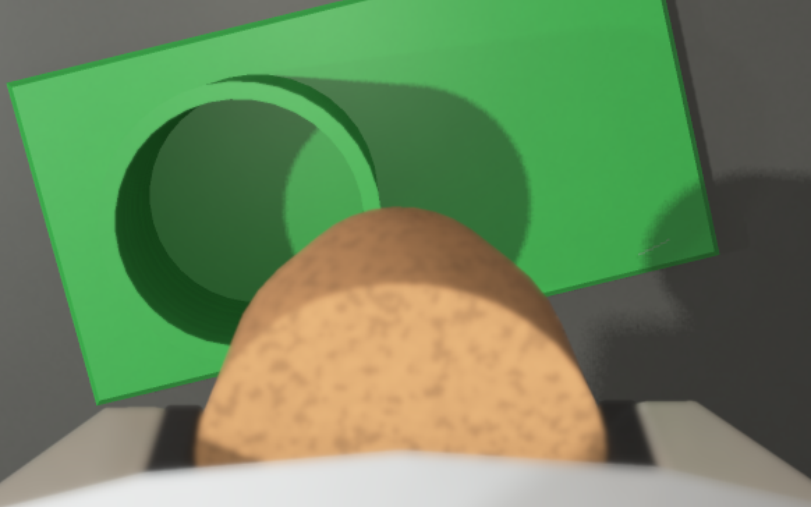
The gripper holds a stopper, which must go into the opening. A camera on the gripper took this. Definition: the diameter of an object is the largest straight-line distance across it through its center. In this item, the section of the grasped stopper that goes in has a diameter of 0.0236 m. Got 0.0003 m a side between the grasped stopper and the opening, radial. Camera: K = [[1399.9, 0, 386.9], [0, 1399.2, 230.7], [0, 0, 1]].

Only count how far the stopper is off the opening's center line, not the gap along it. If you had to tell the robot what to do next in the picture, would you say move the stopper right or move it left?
I'd say move it left.
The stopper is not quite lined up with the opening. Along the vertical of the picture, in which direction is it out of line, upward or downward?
Downward
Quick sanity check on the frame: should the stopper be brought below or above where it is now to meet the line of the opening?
Above
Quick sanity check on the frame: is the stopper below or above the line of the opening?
Below
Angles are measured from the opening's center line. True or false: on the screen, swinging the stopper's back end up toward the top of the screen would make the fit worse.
False
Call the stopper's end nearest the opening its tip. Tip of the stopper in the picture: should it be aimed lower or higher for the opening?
lower
